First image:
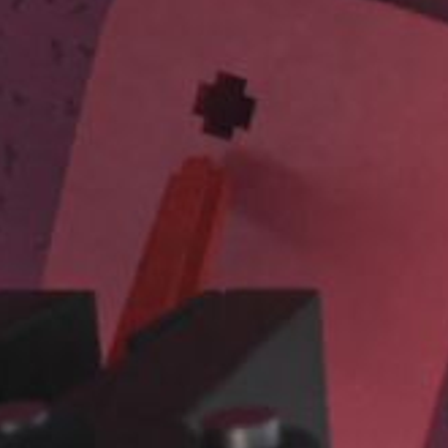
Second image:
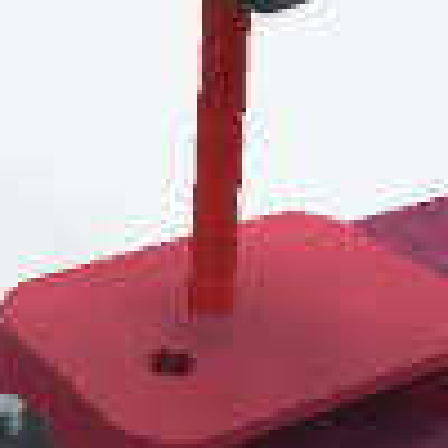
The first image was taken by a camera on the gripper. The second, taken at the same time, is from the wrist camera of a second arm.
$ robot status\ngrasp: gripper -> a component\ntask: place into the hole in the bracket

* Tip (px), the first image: (200, 184)
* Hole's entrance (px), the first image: (224, 106)
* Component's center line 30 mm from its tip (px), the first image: (172, 279)
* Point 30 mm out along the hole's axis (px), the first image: (137, 120)
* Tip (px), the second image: (210, 311)
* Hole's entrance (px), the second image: (171, 362)
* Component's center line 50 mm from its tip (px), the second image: (225, 32)
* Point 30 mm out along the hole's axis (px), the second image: (185, 216)
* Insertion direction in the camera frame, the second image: [-0.02, 0.83, 0.56]
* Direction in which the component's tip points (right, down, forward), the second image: [-0.02, 0.97, 0.23]
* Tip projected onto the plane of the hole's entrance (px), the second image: (206, 343)
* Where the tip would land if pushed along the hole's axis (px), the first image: (219, 178)

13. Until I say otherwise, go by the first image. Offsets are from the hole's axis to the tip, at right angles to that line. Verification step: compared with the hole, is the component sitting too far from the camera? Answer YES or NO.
YES

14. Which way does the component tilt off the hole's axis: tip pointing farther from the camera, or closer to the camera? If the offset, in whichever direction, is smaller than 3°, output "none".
Farther

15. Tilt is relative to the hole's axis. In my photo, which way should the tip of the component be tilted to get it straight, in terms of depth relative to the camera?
Toward the camera

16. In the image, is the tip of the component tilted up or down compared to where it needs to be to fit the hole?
up

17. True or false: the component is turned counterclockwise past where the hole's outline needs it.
True

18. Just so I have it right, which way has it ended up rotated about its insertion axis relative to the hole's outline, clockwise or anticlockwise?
Anticlockwise

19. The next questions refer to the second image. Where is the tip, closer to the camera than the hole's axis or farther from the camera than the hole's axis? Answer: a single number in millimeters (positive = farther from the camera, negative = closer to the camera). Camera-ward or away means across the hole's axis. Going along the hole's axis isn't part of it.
8

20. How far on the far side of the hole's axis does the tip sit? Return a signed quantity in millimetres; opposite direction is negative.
8
